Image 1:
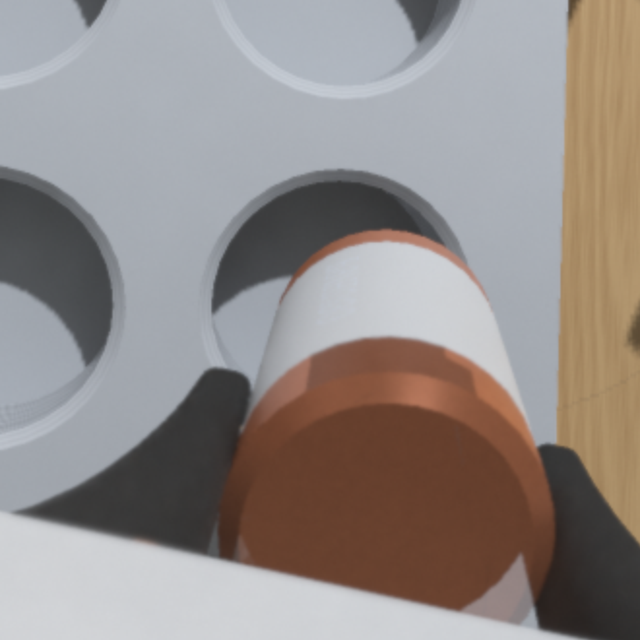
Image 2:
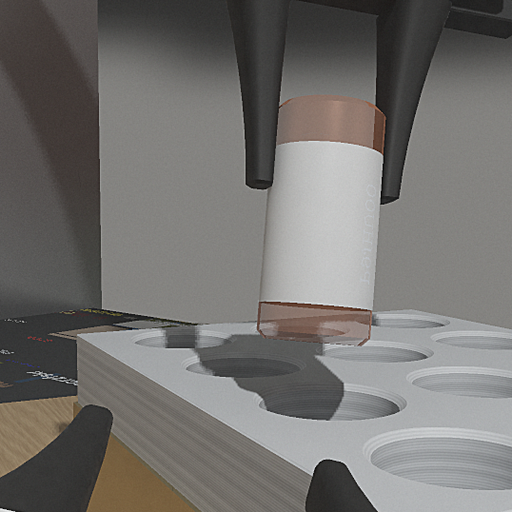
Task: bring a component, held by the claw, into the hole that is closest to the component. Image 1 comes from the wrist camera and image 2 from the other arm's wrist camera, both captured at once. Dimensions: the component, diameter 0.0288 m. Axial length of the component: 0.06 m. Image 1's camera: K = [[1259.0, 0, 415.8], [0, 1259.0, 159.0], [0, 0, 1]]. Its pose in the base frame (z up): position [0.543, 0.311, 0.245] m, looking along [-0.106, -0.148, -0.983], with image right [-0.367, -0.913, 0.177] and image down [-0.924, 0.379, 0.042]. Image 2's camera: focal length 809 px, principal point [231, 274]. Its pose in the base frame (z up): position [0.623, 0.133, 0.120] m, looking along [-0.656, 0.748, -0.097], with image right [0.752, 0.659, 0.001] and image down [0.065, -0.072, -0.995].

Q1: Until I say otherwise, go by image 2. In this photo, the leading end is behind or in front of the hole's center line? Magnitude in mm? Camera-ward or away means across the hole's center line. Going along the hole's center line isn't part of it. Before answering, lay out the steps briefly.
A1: Leading end at [312, 342], hole at [328, 399]
Gap along the axis ≈ 15.0 mm
Pushed straight in, it lands at [311, 400]
Its miss has a component of 1.2 px toward the viewer
Scale that way ≈ 0.98 px/mm
Offset = 1.2 / 0.98 = 1.2 mm
Answer: 1.2 mm in front
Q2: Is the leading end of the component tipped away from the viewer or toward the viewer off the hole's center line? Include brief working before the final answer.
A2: If it were straight, the component would be seen about 80° from end-on
It's seen about 90° from end-on
Its back end leans 90 - 80 = 10° away from the viewer, so its leading end points toward the viewer
Answer: toward
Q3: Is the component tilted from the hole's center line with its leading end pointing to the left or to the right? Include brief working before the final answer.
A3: Leading end at [312, 342]
50 mm back along its center line: [326, 148]
If it were straight, that would be at [314, 142]
The difference has a component of 12.3 px to the right
At about 3.98 px/mm, that's 12.3 / 3.98 = 3.1 mm
Its back end leans asin(3.1 / 50) = 4° that way, so its leading end points to the left
Answer: left
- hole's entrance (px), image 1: [338, 306]
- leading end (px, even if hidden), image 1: [384, 334]
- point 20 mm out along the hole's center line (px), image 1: [357, 331]
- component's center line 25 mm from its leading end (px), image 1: [385, 399]
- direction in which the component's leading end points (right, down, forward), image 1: [-0.03, -0.16, 0.99]
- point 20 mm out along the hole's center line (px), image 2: [329, 322]
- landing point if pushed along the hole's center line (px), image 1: [368, 315]
